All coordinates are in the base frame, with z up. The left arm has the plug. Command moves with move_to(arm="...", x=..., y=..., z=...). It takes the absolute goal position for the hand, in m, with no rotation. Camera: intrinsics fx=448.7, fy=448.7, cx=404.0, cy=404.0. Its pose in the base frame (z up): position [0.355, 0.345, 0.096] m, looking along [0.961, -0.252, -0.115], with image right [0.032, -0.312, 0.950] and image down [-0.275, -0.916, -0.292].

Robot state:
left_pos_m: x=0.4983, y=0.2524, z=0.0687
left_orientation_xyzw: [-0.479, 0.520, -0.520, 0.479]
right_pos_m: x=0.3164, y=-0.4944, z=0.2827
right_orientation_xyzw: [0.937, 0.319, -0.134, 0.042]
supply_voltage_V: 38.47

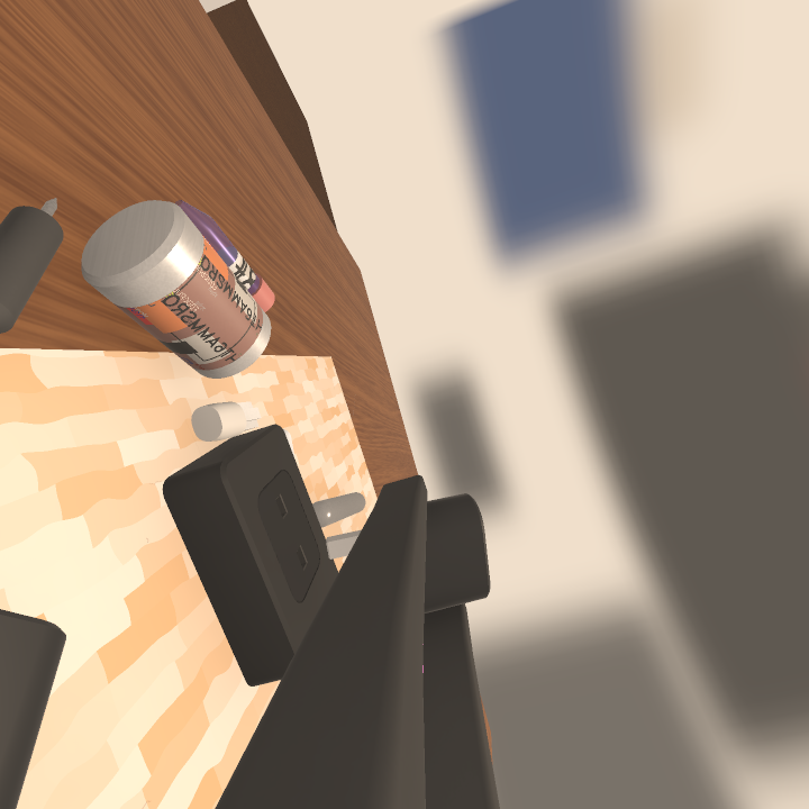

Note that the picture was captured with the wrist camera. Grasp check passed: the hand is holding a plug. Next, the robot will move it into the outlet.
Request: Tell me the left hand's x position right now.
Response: 0.4983 m
